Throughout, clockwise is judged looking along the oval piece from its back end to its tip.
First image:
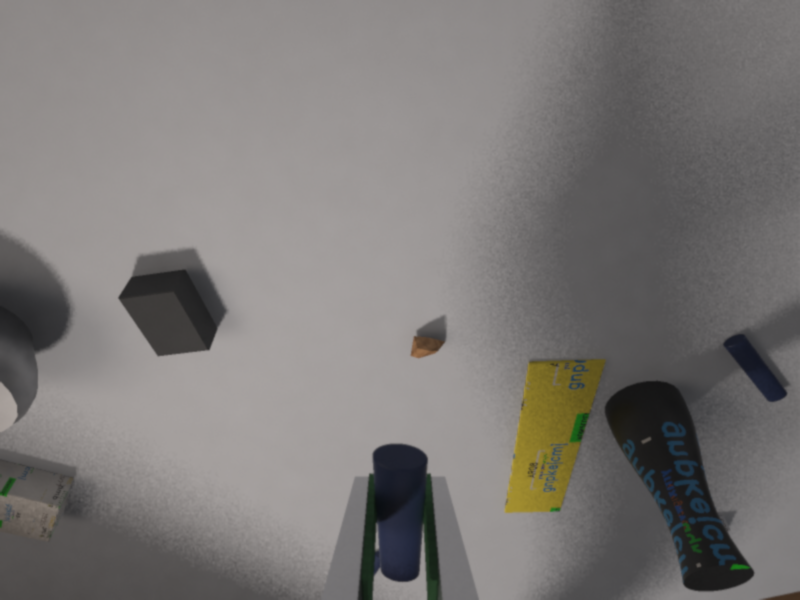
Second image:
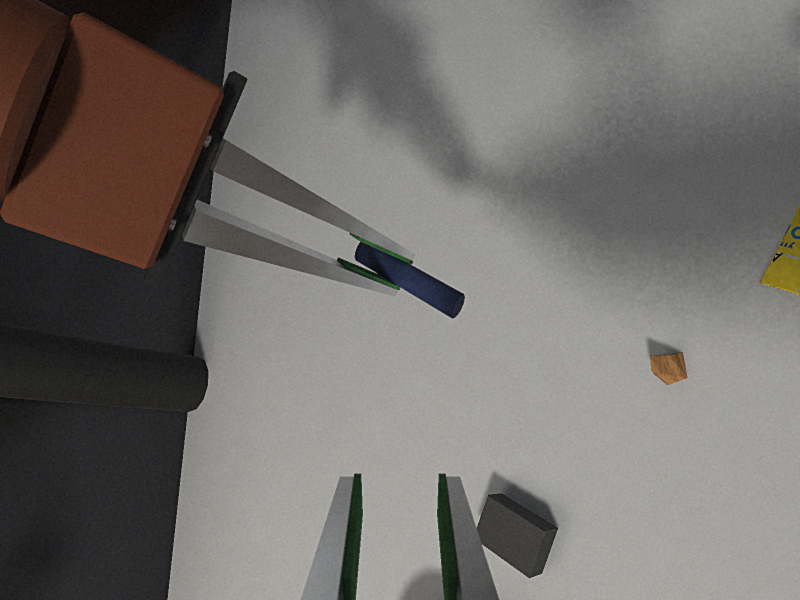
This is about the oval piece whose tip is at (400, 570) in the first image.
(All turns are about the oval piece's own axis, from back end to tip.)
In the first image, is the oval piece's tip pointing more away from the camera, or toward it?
away
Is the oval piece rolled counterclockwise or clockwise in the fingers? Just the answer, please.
clockwise
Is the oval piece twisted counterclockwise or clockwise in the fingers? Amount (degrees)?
7° clockwise
